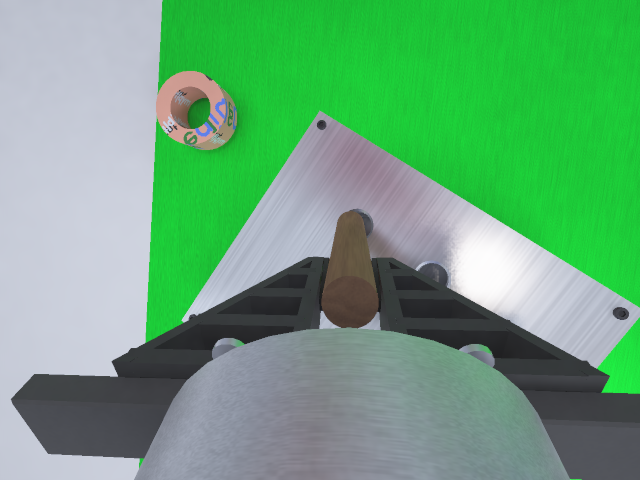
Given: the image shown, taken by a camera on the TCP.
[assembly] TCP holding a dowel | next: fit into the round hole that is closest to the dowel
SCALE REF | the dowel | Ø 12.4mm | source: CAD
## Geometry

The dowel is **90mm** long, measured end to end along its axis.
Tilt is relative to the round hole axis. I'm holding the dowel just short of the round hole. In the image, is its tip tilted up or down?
Up

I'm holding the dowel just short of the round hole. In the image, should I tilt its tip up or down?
Down

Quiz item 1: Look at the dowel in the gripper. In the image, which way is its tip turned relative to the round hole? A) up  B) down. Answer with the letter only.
A

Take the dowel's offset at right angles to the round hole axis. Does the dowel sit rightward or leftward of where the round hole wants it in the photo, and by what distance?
Leftward, 2.3 mm

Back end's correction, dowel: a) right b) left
b

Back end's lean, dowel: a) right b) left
a

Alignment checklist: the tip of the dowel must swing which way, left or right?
right
